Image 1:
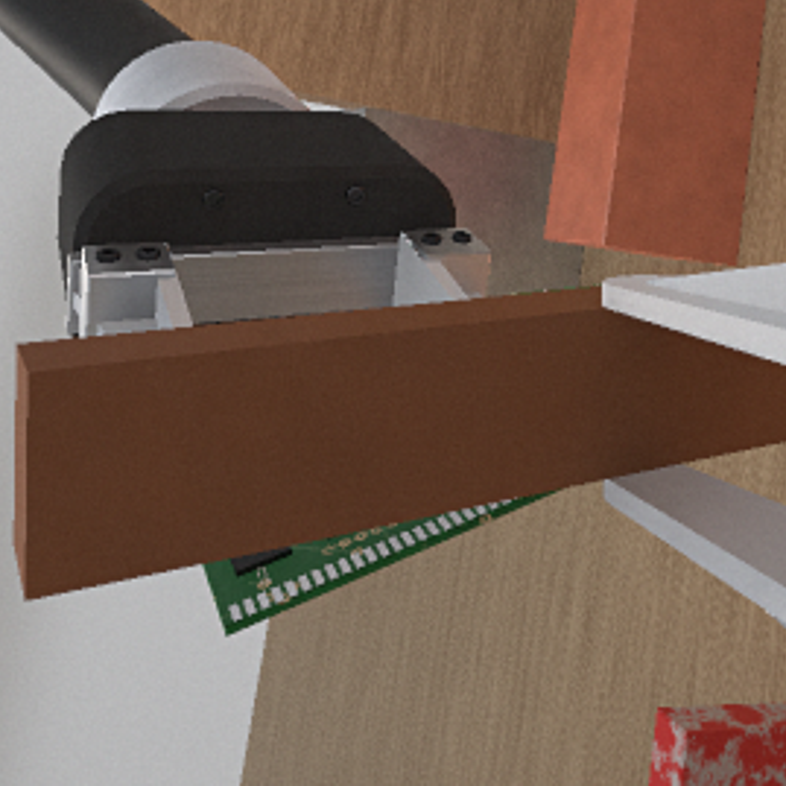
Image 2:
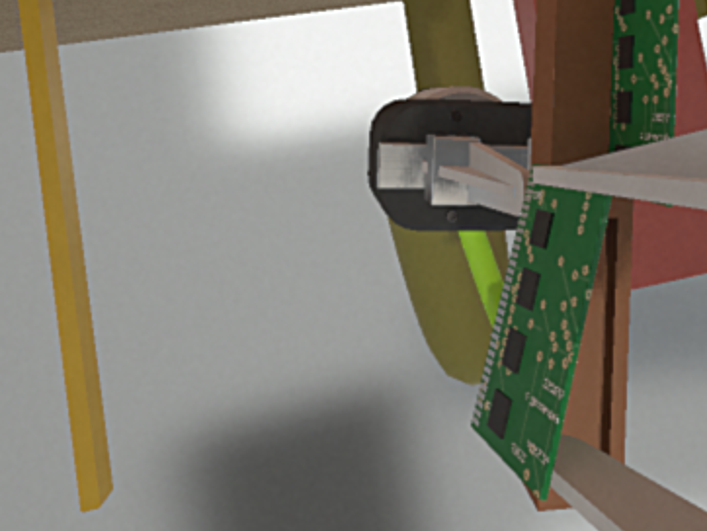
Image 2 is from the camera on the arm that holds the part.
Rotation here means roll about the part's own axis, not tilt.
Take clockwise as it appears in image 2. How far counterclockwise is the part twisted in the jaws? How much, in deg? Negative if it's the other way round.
-14
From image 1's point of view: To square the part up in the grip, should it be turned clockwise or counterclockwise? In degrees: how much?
14° clockwise
